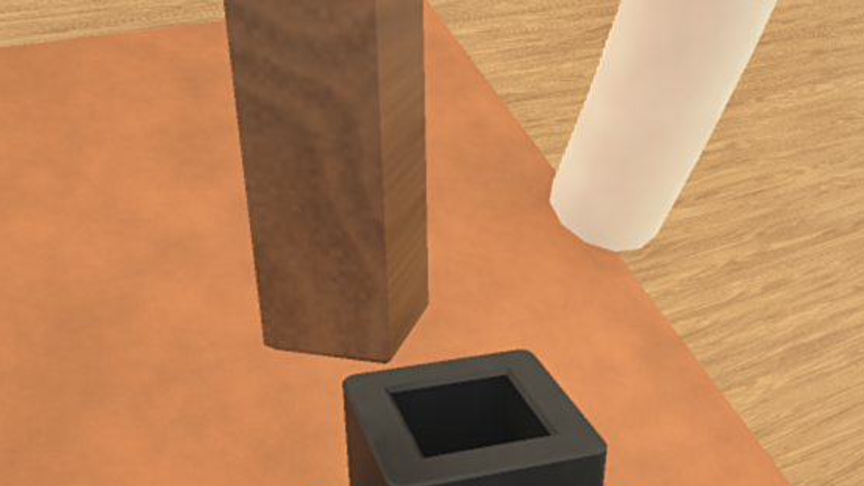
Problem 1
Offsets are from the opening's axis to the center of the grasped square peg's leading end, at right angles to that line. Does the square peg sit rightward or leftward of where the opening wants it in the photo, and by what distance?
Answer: Leftward, 14 mm

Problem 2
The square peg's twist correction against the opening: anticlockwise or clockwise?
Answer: The twist correction is anticlockwise.
